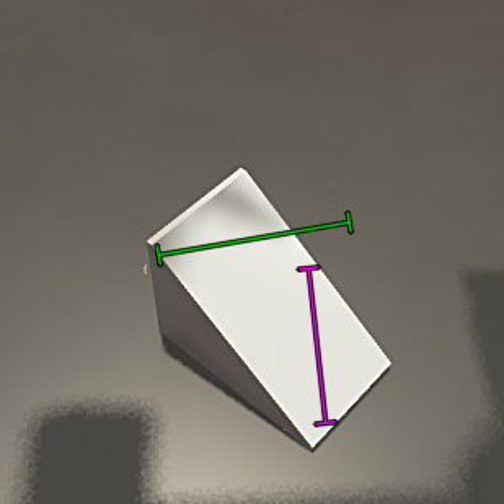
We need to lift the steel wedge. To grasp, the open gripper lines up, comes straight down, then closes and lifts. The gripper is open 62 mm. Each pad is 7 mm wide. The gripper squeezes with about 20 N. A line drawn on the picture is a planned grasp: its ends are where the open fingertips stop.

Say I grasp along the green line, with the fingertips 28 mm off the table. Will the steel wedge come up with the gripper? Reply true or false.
false
